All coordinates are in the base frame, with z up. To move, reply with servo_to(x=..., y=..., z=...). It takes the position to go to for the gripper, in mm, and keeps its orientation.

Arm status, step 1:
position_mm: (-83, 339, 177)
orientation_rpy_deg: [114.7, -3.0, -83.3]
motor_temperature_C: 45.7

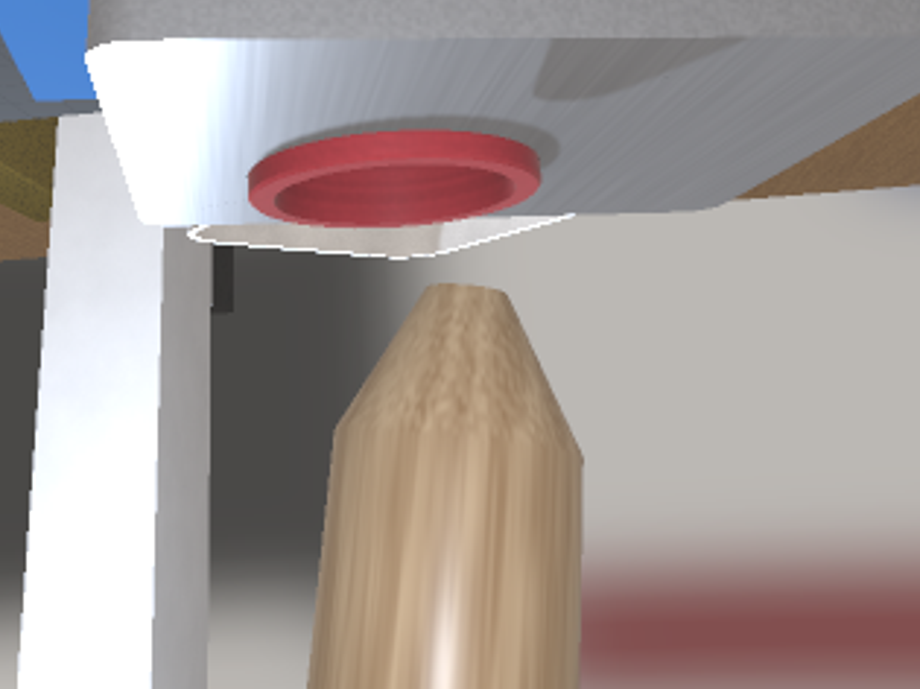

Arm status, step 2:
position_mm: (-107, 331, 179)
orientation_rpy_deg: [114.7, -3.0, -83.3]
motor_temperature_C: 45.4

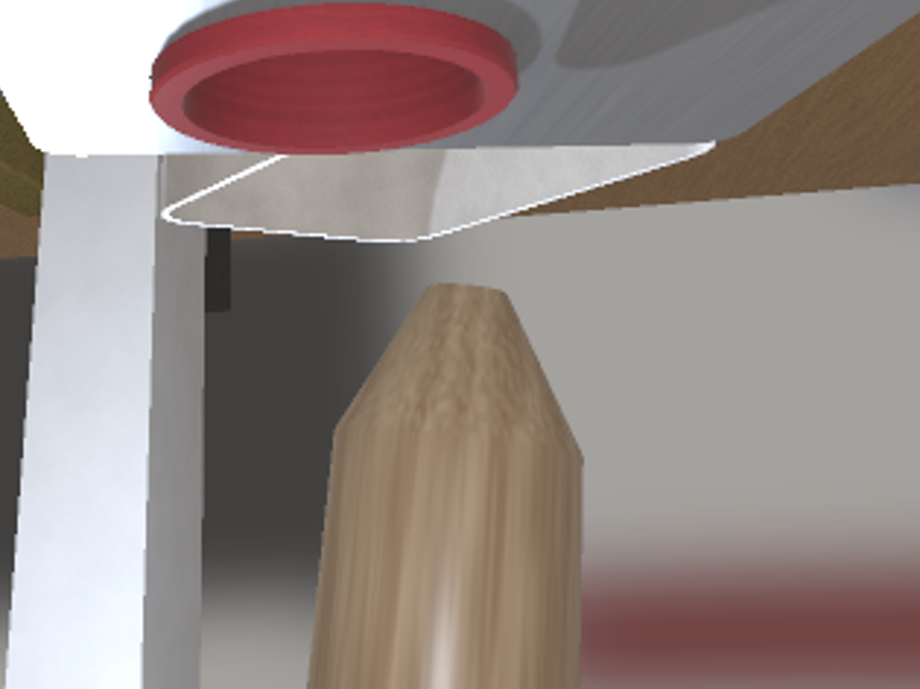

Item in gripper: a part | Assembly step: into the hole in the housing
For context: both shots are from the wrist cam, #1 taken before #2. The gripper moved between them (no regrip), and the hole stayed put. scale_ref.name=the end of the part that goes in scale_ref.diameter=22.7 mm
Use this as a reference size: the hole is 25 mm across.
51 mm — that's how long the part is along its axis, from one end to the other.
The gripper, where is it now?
(-107, 331, 179)

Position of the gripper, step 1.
(-83, 339, 177)

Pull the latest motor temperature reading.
45.4 C
